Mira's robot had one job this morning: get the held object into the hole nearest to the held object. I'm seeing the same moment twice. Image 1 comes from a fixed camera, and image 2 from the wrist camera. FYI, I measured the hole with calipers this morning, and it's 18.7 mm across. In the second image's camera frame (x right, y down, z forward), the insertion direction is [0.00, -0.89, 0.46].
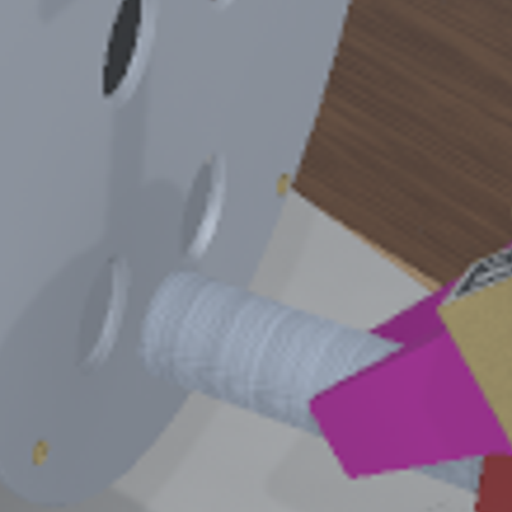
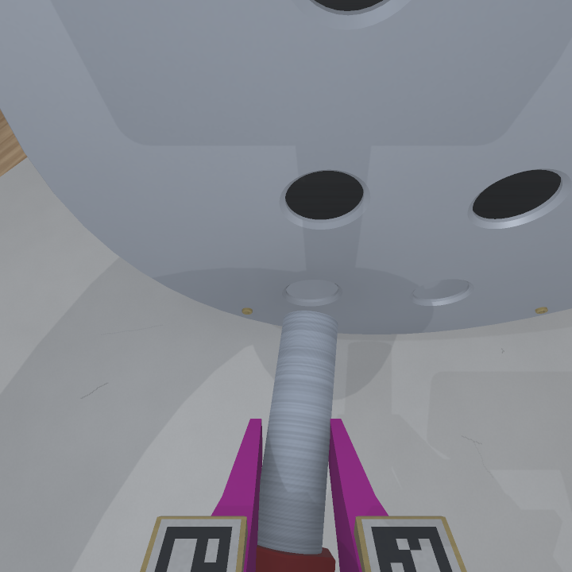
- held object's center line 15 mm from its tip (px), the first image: x=247, y=350
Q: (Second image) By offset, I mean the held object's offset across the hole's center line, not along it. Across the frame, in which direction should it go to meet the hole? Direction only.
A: right
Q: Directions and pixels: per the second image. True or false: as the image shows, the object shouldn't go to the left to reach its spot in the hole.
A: True
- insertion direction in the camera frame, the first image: [-0.91, -0.27, 0.32]
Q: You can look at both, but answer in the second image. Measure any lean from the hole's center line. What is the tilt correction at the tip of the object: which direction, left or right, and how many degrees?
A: Left, 7.5°
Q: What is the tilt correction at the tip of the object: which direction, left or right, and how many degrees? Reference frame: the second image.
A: Left, 7.5°
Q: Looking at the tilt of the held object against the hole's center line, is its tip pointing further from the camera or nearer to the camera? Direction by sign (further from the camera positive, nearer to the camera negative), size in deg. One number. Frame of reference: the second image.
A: 0.7
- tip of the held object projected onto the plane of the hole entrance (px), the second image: x=309, y=290
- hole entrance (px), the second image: x=312, y=293
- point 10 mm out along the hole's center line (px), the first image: x=158, y=330
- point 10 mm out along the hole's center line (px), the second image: x=313, y=320
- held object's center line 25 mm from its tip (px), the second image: x=302, y=398
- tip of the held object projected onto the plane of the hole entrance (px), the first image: x=101, y=303
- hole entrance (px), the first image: x=103, y=314
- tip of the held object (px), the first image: x=167, y=321
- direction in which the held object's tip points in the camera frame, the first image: [-0.85, -0.32, 0.42]
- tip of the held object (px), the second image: x=310, y=322
